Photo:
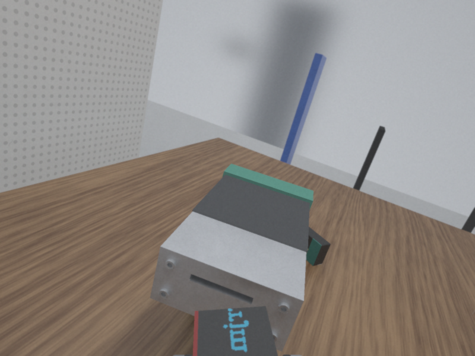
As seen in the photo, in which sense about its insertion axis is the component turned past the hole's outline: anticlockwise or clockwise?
anticlockwise
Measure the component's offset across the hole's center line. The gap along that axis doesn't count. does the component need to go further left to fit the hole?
yes
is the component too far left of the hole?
no
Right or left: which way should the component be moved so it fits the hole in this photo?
left
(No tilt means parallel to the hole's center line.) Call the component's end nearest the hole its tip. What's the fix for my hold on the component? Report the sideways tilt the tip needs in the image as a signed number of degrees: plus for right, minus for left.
19°
